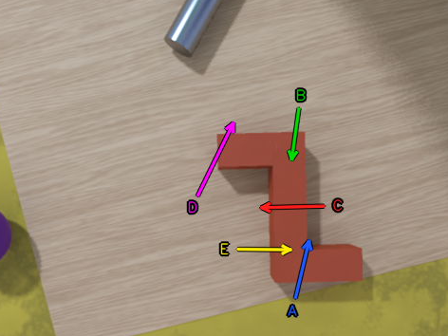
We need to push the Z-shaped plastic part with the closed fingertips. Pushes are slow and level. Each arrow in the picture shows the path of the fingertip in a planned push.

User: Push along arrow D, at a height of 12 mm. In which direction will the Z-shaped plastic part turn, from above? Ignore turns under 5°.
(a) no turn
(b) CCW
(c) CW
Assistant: c
